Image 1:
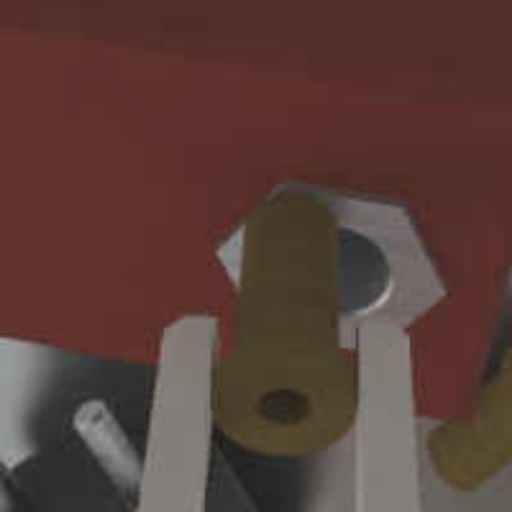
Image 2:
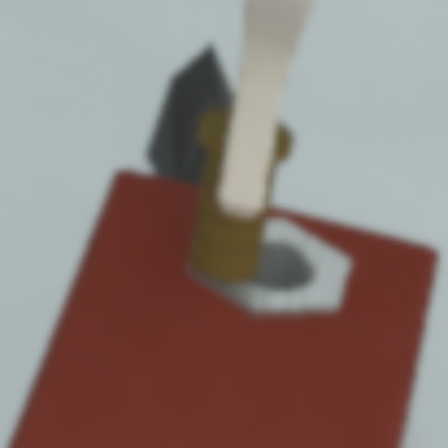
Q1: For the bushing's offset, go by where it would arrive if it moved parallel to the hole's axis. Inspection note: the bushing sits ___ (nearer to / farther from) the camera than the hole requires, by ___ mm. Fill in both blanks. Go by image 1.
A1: Nearer to, 5.2 mm
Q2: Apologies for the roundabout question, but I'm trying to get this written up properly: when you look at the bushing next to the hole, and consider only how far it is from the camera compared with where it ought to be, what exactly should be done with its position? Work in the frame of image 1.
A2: Move it farther from the camera
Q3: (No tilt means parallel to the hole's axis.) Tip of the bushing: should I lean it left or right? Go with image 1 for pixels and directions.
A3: Right.
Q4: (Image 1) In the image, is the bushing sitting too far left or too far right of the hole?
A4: Left
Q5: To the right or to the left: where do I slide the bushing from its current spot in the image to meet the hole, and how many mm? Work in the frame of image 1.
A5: To the right, 4.3 mm
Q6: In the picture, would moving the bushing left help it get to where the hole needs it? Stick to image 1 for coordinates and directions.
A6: No
